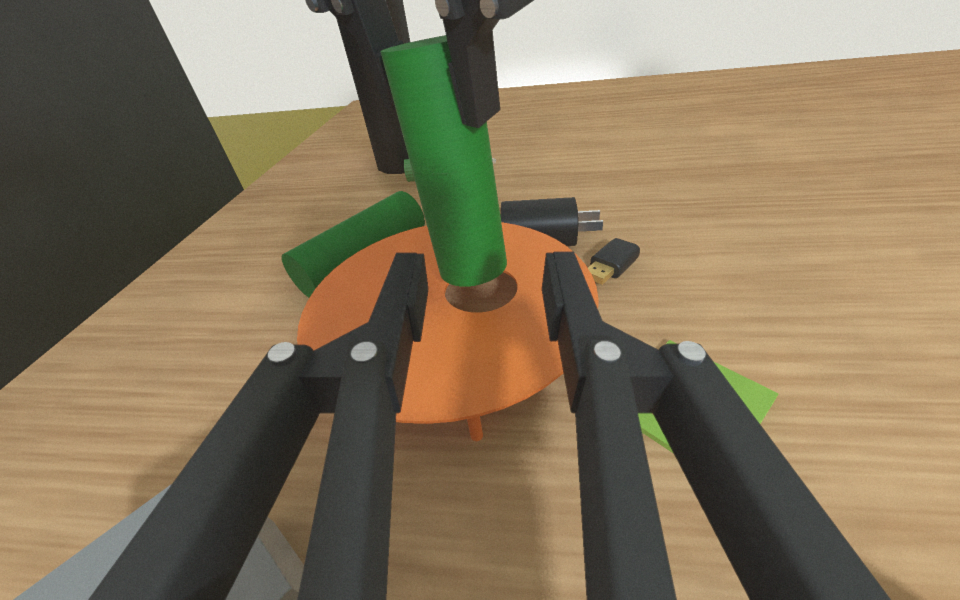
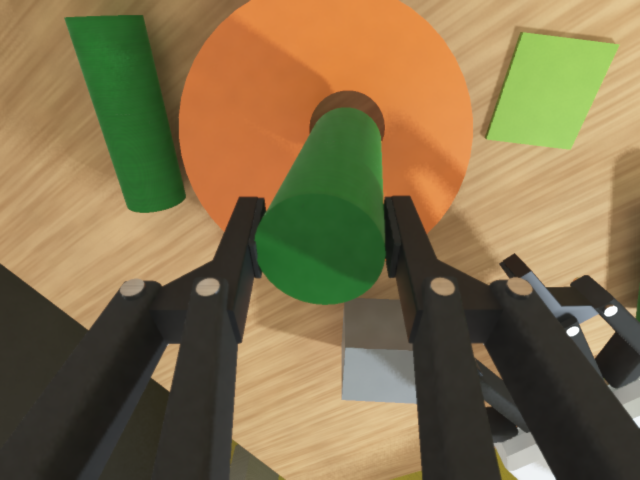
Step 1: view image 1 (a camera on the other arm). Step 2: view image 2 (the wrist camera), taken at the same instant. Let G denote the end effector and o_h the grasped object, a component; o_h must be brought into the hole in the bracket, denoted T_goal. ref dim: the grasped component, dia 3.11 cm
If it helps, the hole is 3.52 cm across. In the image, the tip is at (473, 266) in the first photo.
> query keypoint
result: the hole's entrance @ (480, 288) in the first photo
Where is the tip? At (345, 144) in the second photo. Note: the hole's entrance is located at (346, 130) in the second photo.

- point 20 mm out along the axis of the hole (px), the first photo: (476, 253)
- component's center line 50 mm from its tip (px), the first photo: (450, 156)
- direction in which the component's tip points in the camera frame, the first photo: [0.16, 0.79, 0.59]
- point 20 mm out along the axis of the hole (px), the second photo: (347, 143)
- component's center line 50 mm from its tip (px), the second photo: (334, 190)
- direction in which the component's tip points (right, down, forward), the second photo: [0.13, -0.51, 0.85]
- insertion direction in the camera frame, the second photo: [0.05, -0.52, 0.86]
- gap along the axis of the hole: 13.8 mm
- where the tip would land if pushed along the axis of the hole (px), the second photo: (344, 135)
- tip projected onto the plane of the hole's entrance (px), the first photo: (476, 290)

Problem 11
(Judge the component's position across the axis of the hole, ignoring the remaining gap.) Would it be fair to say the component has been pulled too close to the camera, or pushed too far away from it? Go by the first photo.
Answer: pulled

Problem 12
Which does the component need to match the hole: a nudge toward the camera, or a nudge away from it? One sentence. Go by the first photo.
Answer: It needs a nudge away from the camera.

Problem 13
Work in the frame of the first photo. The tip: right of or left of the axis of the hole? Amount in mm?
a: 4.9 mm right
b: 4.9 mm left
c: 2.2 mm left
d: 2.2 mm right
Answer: c

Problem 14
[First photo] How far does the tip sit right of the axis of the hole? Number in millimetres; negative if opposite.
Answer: -2.2

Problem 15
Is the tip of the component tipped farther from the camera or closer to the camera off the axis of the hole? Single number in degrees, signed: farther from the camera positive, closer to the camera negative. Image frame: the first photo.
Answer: -3

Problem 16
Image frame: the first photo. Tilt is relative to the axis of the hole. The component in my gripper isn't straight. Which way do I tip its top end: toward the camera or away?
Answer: Toward the camera.

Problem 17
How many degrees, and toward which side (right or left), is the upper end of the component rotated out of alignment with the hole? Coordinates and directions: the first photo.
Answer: 3° to the left

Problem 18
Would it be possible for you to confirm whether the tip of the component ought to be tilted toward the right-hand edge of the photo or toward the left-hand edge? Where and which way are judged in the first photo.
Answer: It ought to be tilted toward the left-hand edge.

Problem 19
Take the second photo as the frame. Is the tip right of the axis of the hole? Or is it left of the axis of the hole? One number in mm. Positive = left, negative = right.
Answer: 1.0
